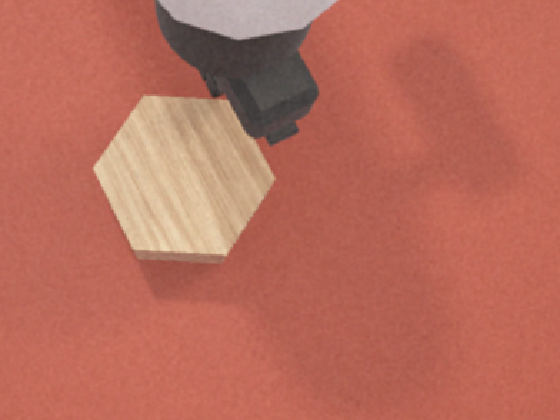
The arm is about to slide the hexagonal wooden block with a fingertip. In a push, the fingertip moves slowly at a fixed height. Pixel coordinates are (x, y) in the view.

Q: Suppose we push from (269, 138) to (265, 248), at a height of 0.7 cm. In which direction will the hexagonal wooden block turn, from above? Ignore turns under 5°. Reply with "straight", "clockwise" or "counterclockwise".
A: clockwise
